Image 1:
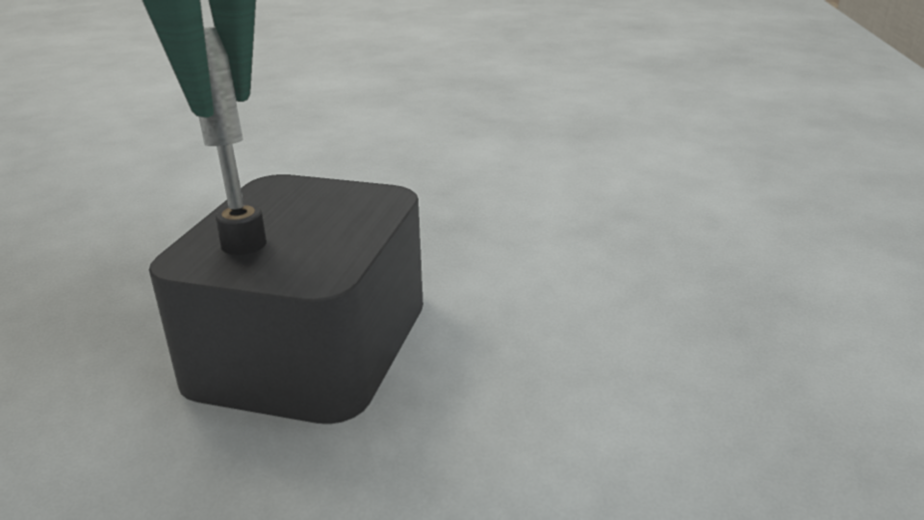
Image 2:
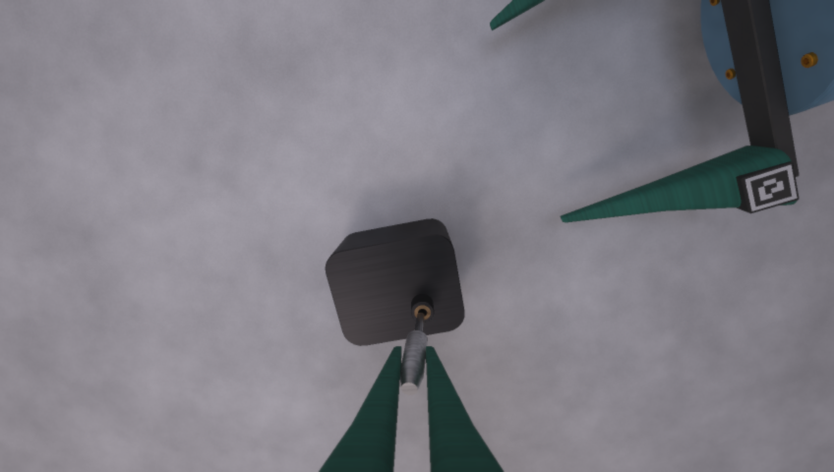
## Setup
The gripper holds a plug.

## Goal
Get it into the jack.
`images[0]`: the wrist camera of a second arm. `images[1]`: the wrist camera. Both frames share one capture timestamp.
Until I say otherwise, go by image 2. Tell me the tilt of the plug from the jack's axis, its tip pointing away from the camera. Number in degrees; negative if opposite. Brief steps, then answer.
If it were straight, the plug would be seen about 29° from end-on
It's seen about 37° from end-on
Its tail end leans 37 - 29 = 8° farther from the camera, so its tip points closer to the camera
Answer: -8
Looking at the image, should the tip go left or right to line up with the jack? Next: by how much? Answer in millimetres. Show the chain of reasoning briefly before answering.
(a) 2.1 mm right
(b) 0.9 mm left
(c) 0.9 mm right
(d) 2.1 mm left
Tip at [420, 315], jack at [422, 312]
Gap along the axis ≈ 0.4 mm
Pushed straight in, it lands at [420, 314]
Its miss has a component of 1.8 px left
Scale that way ≈ 1.95 px/mm
Offset = 1.8 / 1.95 = 0.9 mm
Answer: c
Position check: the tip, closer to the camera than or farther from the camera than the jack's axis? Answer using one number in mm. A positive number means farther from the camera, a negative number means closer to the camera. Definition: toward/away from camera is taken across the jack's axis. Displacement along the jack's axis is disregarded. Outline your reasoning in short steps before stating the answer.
Image 2: tip at [420, 315], jack at [422, 312]
Image 1: tip at [237, 208], jack at [238, 212]
Let g be the gap along the axis, d the offset away from image 2's camera, and s the offset to the right in image 2
s ≈ -0.9 mm
In image 2 it looks 1.1 mm out along the axis: 0.48 g + 0.88 d + 0.01 s = 1.1
In image 1 it looks 0.9 mm out along the axis: 0.91 g + 0.28 d - 0.31 s = 0.9
Solving: g = 0.4 mm, d = 1.1 mm
Answer: 1.1
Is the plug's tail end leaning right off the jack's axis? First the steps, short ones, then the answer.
Tip at [420, 315]
30 mm back along its center line: [414, 357]
If it were straight, that would be at [421, 350]
The difference has a component of 7.7 px left
At about 2.37 px/mm, that's 7.7 / 2.37 = 3.2 mm
Its tail end leans asin(3.2 / 30) = 6° that way, so its tip points right
Answer: No
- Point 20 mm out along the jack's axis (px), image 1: [225, 140]
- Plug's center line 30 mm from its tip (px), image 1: [214, 94]
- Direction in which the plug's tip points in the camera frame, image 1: [0.08, 0.93, 0.36]
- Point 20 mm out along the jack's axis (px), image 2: [423, 334]
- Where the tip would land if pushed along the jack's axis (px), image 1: [237, 210]
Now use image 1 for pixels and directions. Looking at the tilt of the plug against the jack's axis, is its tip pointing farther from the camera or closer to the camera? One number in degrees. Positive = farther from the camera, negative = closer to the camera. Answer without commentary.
-9
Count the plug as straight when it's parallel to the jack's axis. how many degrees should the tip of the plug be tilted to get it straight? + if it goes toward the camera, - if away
-9°
